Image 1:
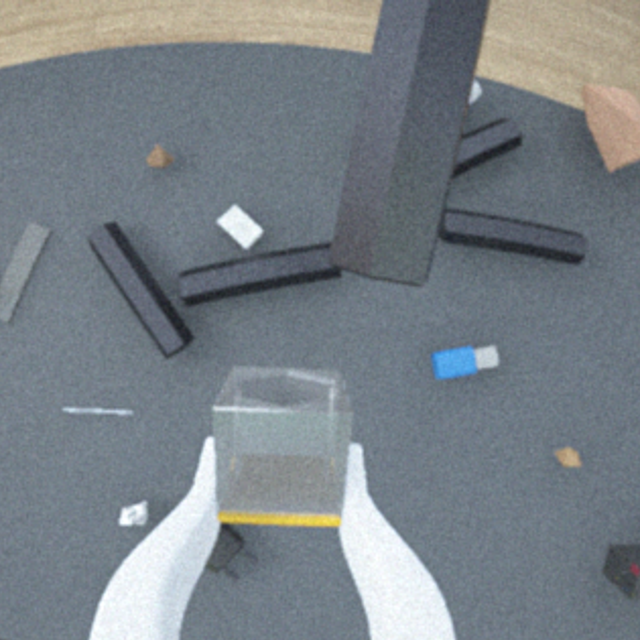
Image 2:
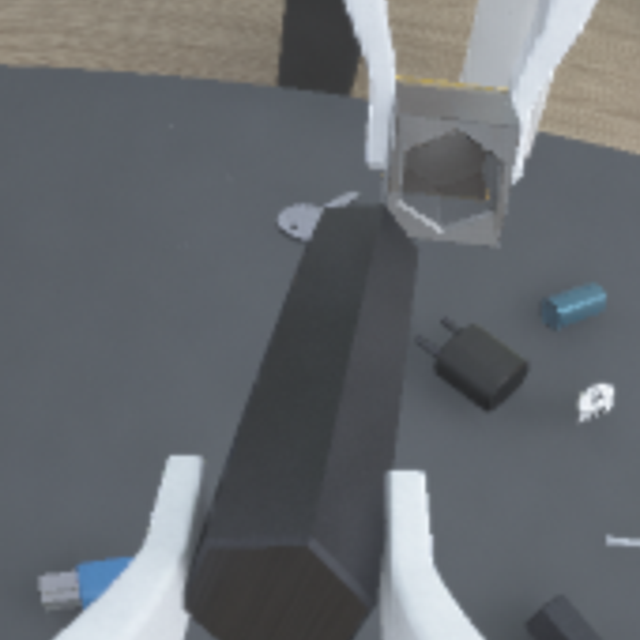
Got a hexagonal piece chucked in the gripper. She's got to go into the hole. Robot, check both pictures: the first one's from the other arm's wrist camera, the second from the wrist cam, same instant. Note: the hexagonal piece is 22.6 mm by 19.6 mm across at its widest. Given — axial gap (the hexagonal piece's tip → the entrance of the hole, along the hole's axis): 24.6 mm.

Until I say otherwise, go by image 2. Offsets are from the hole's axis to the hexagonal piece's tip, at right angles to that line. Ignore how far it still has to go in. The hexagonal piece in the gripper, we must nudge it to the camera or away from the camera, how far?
To the camera, 2.0 mm.

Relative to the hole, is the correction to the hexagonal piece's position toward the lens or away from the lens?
Toward the lens

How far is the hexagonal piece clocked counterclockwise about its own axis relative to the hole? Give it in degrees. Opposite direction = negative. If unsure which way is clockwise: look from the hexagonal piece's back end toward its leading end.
-18.2

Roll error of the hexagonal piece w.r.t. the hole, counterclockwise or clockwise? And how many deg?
clockwise, 18.2 degrees

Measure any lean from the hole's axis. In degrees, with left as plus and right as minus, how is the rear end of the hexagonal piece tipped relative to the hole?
+4.6°

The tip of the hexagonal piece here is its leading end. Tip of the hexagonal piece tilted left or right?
Right
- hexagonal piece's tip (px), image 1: x=379, y=273
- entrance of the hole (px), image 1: x=285, y=386
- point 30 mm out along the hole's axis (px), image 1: x=293, y=242
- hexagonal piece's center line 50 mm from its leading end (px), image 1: x=428, y=50
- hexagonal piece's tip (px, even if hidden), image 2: x=359, y=251
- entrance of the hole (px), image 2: x=450, y=182
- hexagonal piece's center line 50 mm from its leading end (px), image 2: x=324, y=392
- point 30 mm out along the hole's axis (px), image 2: x=460, y=251
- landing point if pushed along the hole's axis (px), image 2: x=361, y=196
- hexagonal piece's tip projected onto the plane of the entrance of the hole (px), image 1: x=368, y=383

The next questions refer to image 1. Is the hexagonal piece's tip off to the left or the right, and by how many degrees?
The left, 5.8°

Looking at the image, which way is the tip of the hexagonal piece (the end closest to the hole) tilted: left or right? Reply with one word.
left
